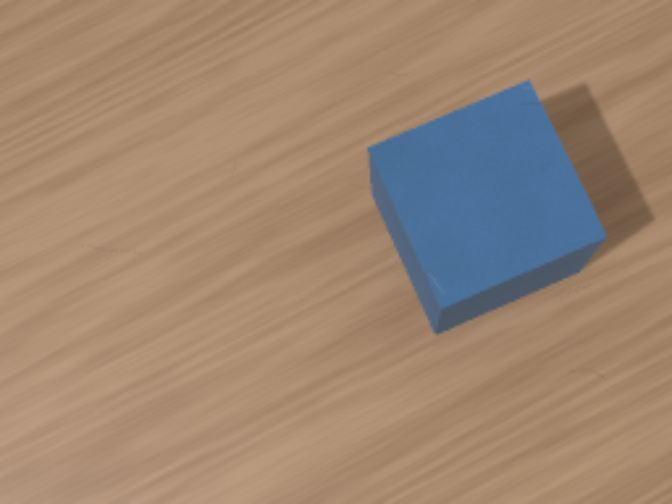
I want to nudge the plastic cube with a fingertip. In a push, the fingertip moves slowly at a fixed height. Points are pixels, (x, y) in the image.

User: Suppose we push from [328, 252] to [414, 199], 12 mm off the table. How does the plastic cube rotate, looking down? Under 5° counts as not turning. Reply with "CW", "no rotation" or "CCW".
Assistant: CW

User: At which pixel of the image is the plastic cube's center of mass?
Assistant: [480, 213]

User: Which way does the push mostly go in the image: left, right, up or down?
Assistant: right
